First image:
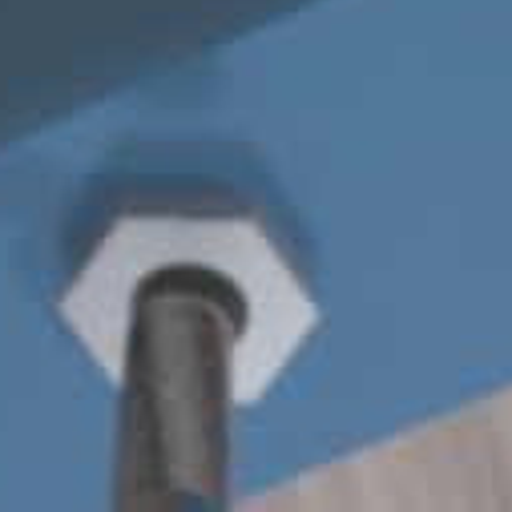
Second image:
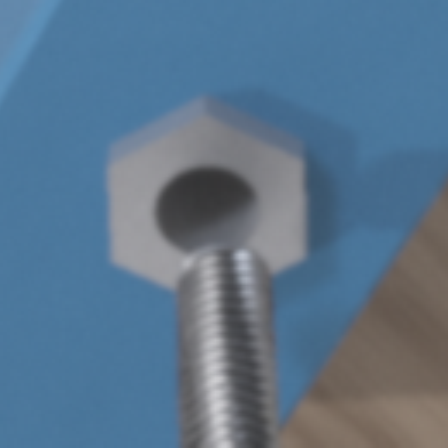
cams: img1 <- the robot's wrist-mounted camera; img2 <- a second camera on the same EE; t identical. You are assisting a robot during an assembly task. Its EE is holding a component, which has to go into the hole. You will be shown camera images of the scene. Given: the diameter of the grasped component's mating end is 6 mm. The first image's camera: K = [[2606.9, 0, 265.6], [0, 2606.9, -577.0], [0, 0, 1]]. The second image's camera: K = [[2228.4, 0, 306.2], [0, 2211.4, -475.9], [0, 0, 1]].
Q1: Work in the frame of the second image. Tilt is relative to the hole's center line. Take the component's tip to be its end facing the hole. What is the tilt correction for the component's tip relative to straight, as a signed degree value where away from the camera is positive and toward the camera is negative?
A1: +9°
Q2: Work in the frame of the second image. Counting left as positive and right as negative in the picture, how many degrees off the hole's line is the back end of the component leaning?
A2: -2°
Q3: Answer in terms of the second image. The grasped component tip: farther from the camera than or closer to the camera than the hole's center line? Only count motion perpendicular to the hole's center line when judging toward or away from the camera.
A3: Farther
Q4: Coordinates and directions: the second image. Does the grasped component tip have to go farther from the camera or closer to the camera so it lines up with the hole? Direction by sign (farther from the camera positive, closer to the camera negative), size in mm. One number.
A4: -1.6
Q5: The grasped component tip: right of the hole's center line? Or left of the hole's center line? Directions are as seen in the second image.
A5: Right
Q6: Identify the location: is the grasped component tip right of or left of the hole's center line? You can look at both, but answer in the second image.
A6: Right
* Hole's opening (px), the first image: [188, 311]
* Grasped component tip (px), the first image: [179, 339]
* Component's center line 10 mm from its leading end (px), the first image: [173, 456]
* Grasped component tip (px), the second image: [224, 276]
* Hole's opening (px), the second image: [207, 211]
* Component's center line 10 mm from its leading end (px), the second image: [228, 403]
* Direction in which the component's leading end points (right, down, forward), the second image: [-0.06, -0.44, 0.90]
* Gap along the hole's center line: 4.4 mm
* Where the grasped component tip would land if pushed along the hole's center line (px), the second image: [225, 233]
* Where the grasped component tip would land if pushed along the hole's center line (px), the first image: [186, 282]
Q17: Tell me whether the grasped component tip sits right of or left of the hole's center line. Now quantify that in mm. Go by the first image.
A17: Left, 0.3 mm
